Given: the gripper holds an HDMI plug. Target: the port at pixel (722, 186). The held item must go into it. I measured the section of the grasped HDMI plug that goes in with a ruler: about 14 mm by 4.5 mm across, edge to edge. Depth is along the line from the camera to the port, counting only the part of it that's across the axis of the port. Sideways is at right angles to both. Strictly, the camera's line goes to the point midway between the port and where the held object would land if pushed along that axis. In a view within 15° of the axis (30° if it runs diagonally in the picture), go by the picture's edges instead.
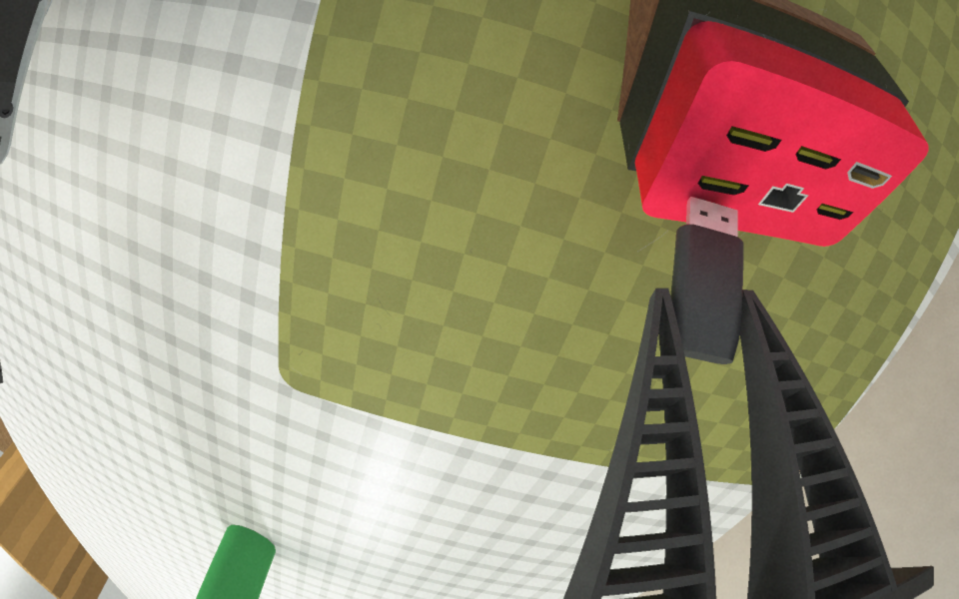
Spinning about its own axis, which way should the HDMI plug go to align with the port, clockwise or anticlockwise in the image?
It should go clockwise.
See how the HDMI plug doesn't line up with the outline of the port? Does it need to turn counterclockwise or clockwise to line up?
clockwise
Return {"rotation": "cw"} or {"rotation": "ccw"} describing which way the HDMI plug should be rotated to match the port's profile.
{"rotation": "cw"}
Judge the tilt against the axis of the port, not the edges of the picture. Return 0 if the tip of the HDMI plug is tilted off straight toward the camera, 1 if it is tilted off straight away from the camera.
0
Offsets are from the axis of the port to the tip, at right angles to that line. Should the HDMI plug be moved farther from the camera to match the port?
No
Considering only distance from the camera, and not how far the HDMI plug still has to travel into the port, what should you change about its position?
Move it closer to the camera
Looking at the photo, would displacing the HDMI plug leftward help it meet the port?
No
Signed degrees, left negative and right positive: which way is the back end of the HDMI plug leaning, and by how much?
-13°
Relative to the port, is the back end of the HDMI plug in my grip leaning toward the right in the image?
No
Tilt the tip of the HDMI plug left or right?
Left
